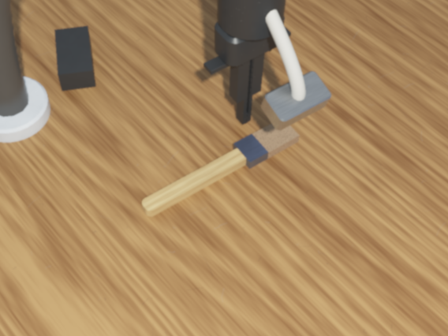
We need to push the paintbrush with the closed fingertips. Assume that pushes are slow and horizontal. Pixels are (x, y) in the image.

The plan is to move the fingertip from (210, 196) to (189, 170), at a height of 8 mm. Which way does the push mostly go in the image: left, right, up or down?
up

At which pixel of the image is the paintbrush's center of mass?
(230, 162)

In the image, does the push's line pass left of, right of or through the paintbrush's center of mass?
Left of it

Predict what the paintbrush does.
It slides, and turns clockwise by about 20° (seen from above).
